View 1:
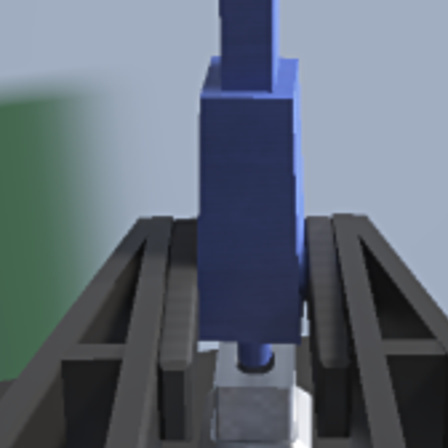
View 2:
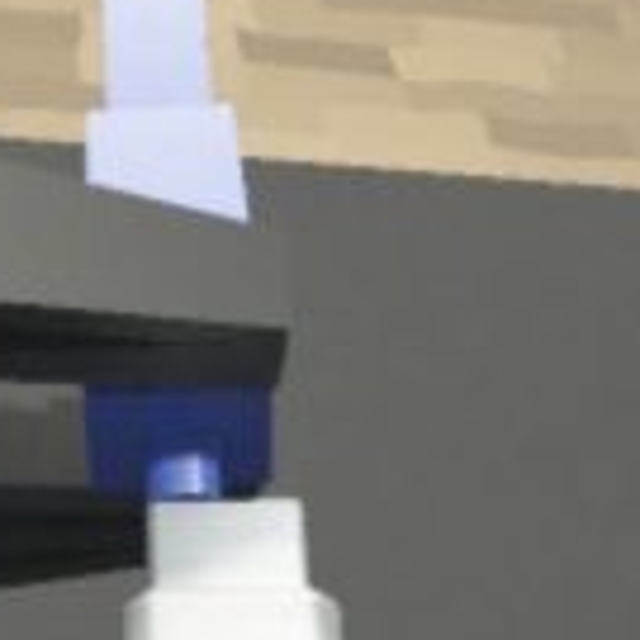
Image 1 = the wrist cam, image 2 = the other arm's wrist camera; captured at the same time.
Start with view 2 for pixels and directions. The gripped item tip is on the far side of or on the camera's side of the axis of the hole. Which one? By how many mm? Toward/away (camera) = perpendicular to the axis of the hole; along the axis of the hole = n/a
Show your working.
View 2: leading end at (183, 509), hole at (223, 540)
View 1: leading end at (254, 354), hole at (255, 360)
Let g be the gap along the axis, d the offset away from view 2's camera, and s the offset to the right in view 2
s ≈ -2.1 mm
In view 2 it looks 1.7 mm out along the axis: 0.82 g - 0.57 d - 0.01 s = 1.7
In view 1 it looks -0.1 mm across the axis (right is positive): -1.0 d + 0.09 s = -0.1
Solving: g = 2.0 mm, d = -0.1 mm
Final answer: camera's side, 0.1 mm
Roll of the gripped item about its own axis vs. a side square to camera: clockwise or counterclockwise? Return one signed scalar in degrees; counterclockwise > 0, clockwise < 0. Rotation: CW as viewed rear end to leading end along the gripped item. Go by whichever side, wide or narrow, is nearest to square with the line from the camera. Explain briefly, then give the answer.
Across its leading end, its midline runs from (146, 511) to (220, 507)
Square to the camera, that would run from (146, 511) to (220, 507)
So it's rolled about 0°
Final answer: 0
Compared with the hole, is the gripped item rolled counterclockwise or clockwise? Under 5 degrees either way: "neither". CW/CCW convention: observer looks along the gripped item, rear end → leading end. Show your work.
Across its leading end, its midline runs from (146, 511) to (220, 507)
Matched to the hole, that would run from (146, 510) to (220, 507)
So it's rolled about 2° clockwise
Final answer: neither
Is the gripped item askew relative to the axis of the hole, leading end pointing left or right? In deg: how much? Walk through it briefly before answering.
Leading end at (183, 509)
30 mm back along its center line: (159, 106)
If it were straight, that would be at (171, 106)
The difference has a component of 11.9 px left
At about 16.49 px/mm, that's 11.9 / 16.49 = 0.7 mm
Its rear end leans asin(0.7 / 30) = 1° that way, so its leading end points right
Final answer: right, 1 degree
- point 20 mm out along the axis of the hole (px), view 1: (253, 156)
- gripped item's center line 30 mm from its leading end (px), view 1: (250, 32)
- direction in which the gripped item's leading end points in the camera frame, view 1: [0.01, 0.93, 0.37]
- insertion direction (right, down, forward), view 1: [0.01, 0.94, 0.35]
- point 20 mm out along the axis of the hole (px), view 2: (211, 254)
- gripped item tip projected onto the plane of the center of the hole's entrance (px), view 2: (184, 541)
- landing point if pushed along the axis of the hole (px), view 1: (254, 373)
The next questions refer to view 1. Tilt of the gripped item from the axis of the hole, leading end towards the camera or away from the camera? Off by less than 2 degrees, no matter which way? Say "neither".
neither
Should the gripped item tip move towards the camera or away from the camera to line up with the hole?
away
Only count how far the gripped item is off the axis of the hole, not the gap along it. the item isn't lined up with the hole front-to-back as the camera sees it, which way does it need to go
back, away from the camera
